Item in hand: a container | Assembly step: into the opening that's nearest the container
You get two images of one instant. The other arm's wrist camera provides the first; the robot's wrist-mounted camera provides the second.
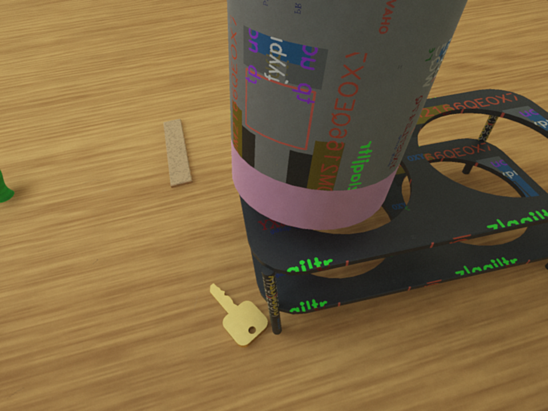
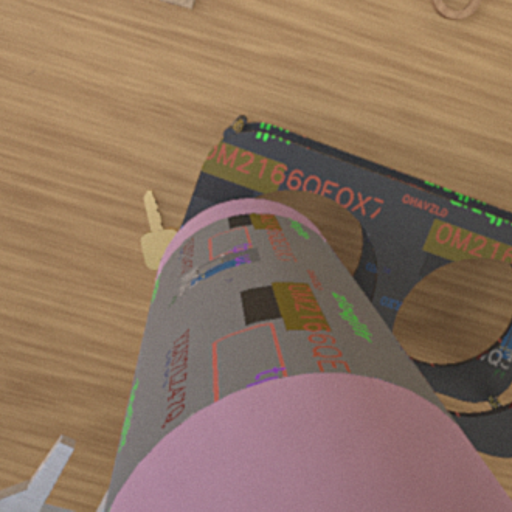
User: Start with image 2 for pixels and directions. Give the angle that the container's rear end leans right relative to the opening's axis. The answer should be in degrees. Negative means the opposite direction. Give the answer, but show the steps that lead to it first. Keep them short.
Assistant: Leading end at [247, 284]
50 mm back along its center line: [263, 359]
If it were straight, that would be at [235, 360]
The difference has a component of 27.9 px right
At about 3.73 px/mm, that's 27.9 / 3.73 = 7.5 mm
Its rear end leans asin(7.5 / 50) = 9° that way, so its leading end points left
Final answer: 9
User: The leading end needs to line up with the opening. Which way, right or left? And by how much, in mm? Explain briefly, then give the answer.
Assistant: Leading end at [247, 284], opening at [290, 274]
Gap along the axis ≈ 8.9 mm
Pushed straight in, it lands at [249, 274]
Its miss has a component of 41.5 px left
Scale that way ≈ 2.63 px/mm
Offset = 41.5 / 2.63 = 15.8 mm
Final answer: Right, 15.8 mm
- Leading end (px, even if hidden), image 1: [308, 175]
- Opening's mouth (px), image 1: [336, 176]
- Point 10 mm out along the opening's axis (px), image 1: [338, 159]
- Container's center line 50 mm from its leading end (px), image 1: [330, 54]
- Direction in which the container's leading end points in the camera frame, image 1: [-0.07, 0.71, 0.70]
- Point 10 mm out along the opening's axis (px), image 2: [291, 285]
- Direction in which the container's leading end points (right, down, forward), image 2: [-0.17, -0.14, 0.98]
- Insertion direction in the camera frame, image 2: [-0.02, -0.13, 0.99]
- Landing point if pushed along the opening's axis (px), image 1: [308, 190]
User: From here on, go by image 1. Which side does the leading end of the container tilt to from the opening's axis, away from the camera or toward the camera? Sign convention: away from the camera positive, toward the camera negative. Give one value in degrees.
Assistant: -5
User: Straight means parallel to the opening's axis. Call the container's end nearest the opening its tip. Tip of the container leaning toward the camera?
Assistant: Yes
